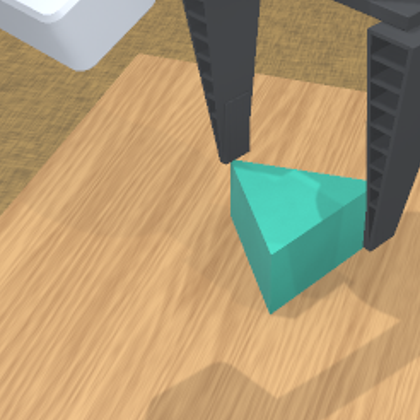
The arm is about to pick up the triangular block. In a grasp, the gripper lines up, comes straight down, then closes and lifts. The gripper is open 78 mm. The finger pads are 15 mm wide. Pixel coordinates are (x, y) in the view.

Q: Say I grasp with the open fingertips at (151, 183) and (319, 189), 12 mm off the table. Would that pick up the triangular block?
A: No
